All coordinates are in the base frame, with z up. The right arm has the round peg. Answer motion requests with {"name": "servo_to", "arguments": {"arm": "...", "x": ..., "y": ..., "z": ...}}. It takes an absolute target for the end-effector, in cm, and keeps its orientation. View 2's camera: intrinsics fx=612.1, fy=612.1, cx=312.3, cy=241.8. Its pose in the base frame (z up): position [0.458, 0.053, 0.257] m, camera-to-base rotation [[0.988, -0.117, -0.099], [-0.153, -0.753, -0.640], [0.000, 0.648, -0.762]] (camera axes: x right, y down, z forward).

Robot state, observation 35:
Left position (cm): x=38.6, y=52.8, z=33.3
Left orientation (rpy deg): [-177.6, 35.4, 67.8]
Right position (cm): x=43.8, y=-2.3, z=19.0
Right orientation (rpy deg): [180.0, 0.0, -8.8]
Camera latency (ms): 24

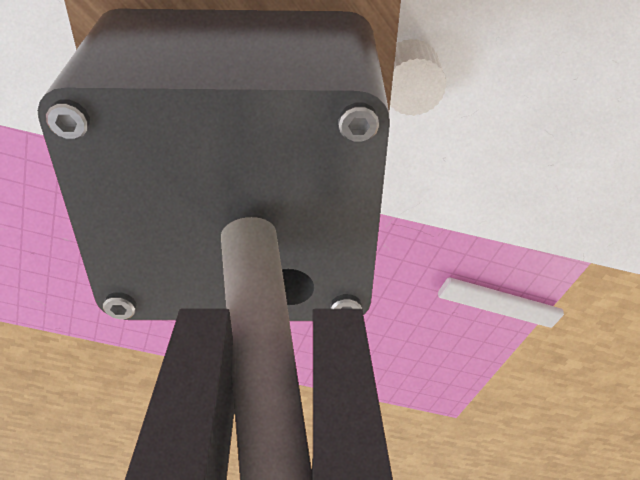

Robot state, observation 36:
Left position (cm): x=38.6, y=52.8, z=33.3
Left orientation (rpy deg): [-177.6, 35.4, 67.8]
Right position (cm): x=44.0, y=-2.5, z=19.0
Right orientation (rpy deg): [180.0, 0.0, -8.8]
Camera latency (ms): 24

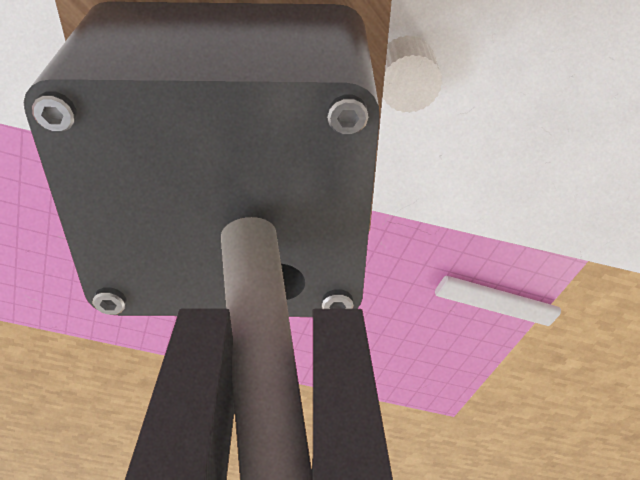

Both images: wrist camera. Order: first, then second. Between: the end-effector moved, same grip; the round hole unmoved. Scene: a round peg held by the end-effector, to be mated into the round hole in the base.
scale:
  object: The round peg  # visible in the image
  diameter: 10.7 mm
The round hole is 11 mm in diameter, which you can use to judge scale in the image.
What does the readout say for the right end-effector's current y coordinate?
-2.5 cm
